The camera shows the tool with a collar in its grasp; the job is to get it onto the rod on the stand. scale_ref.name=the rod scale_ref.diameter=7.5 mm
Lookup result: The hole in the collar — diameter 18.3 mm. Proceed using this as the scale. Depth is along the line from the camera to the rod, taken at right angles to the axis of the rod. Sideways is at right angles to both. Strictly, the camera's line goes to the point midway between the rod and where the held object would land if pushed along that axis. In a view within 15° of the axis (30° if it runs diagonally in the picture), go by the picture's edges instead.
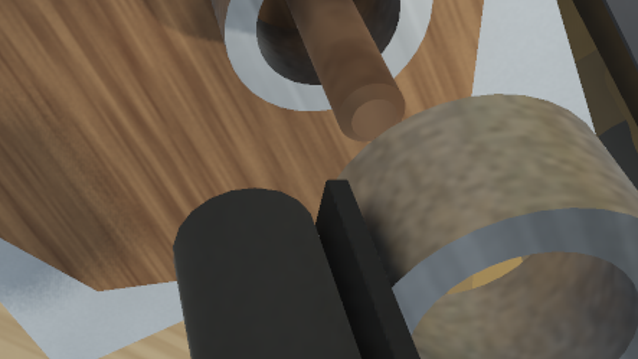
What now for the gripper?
It's lined up and straight, so slide it straight on.
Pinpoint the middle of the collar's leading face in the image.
x=458, y=219
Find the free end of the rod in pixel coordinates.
x=374, y=119
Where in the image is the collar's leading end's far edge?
x=500, y=308
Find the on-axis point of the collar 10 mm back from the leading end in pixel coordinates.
x=495, y=291
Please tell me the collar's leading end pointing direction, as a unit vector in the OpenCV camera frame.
[-0.05, -0.67, 0.74]
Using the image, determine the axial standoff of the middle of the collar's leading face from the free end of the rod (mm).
24.4
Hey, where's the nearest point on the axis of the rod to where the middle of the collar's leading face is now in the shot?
x=440, y=258
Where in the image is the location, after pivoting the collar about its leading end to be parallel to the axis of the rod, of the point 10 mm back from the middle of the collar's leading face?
x=495, y=291
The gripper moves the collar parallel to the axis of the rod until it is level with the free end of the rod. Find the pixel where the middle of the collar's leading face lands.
x=387, y=82
